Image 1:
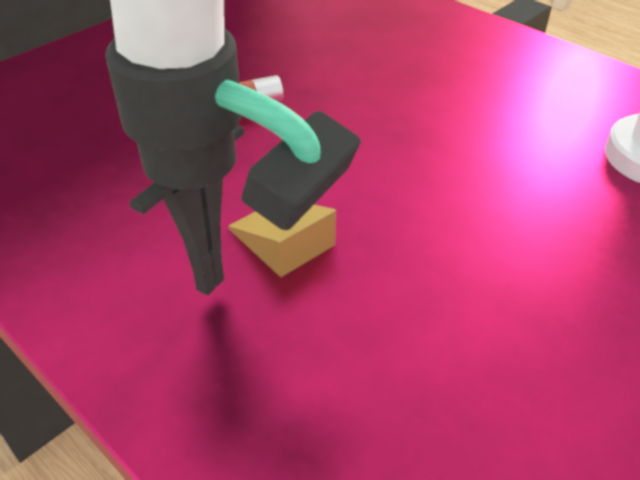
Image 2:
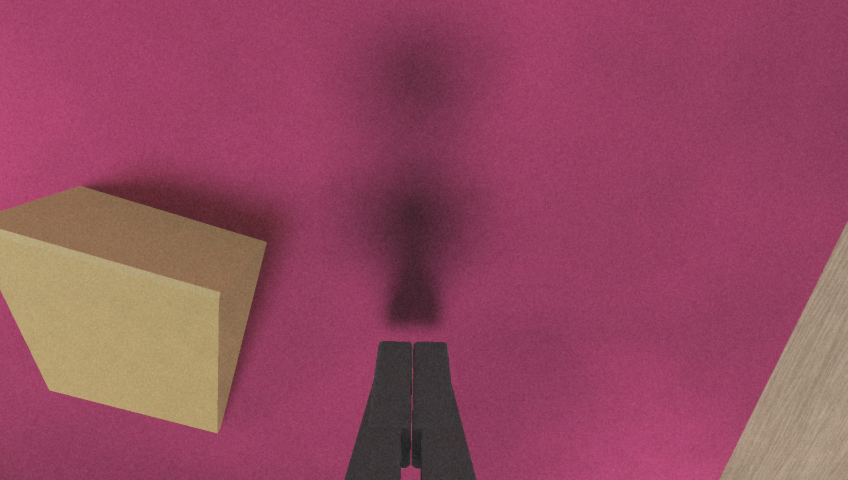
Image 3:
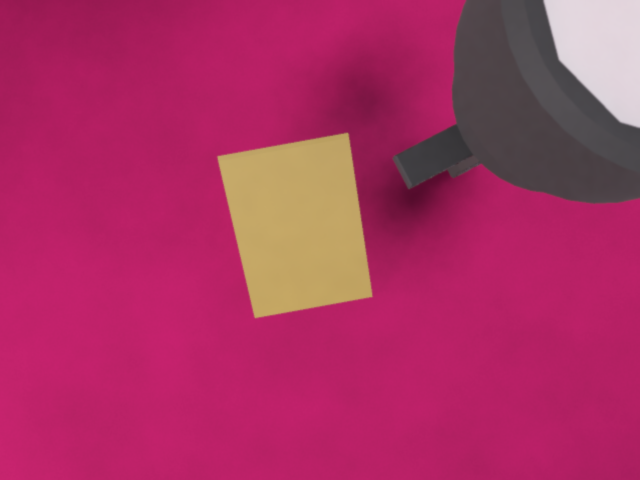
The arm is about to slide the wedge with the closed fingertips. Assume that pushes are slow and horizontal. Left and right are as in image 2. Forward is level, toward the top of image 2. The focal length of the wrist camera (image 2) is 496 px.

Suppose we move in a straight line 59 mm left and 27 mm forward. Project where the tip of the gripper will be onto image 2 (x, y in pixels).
[191, 270]

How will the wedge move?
It slides, and turns counterclockwise by about 25° (seen from above).
